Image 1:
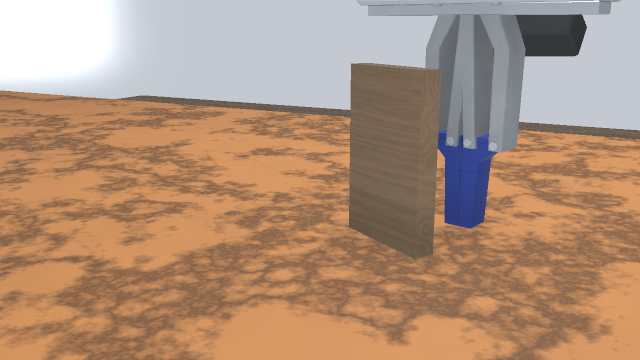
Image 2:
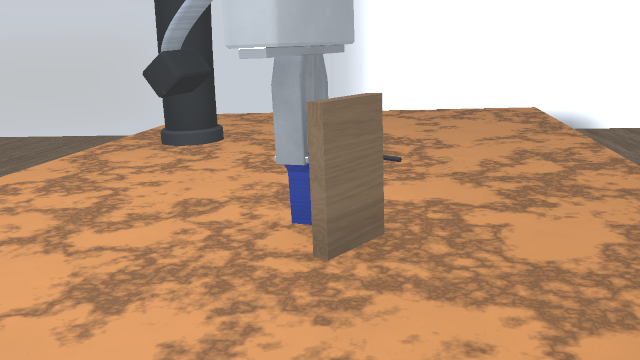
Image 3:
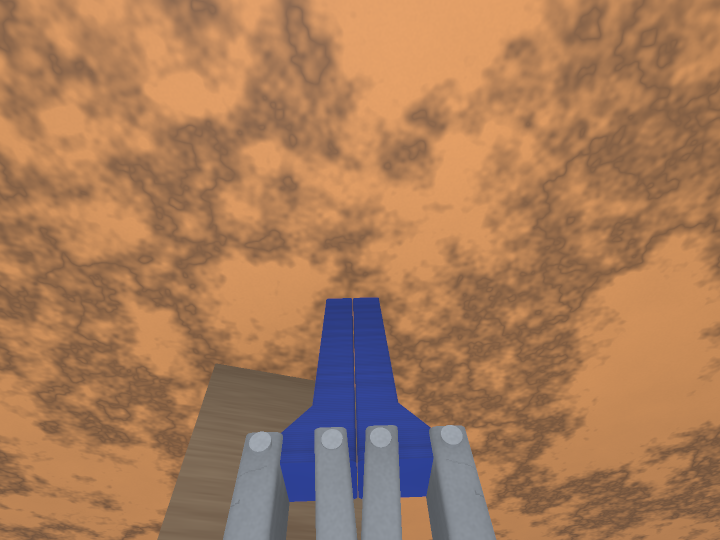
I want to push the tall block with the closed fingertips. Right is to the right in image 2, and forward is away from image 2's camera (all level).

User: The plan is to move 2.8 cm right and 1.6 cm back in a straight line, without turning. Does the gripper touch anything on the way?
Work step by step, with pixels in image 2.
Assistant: Path of the gripper's tip: (307, 220) to (346, 226)
Height above the table: 0.6 cm to 0.6 cm
After 2.3 cm, a finger hits the tall block at (338, 162).
Answer: Yes
